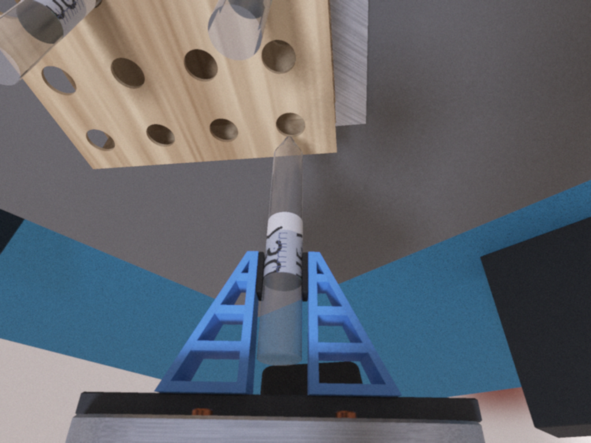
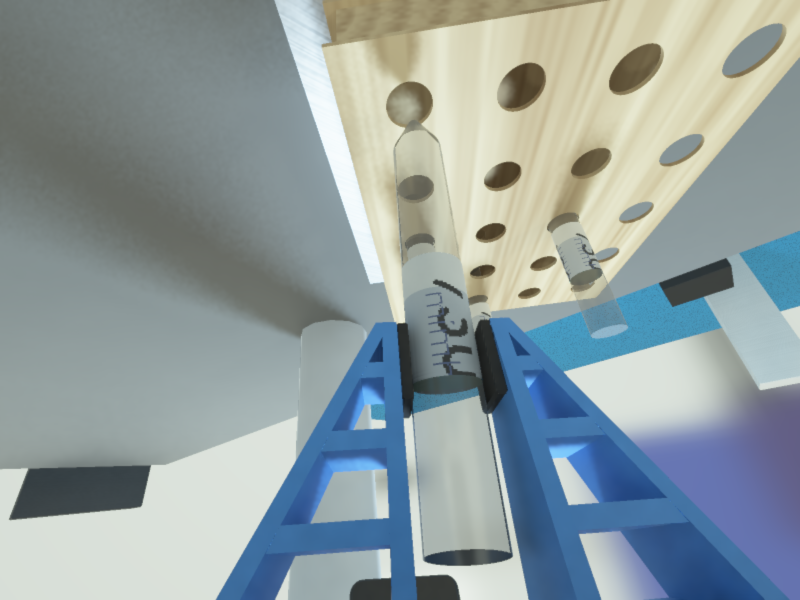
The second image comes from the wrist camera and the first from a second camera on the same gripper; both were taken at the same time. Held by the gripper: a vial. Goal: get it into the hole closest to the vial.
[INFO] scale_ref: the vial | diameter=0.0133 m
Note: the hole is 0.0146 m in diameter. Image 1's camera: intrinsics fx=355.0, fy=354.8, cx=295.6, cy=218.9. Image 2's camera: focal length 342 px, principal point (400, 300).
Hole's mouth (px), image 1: (290, 125)
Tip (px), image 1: (289, 139)
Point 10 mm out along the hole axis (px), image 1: (289, 138)
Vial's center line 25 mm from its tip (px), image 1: (287, 175)
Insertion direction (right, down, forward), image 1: [0.05, -0.78, 0.63]
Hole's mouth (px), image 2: (409, 106)
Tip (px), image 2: (413, 125)
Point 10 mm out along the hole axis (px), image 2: (413, 126)
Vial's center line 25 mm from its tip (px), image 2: (421, 186)
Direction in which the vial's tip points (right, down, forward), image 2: [-0.06, -0.87, 0.48]
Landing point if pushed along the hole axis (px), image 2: (409, 104)
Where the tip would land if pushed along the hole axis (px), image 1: (290, 126)
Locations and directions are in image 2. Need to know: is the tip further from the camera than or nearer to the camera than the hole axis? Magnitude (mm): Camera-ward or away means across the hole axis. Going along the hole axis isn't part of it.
0.4 mm nearer
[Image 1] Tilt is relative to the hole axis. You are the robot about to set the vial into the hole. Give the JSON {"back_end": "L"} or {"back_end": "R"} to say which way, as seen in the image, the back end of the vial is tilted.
{"back_end": "R"}
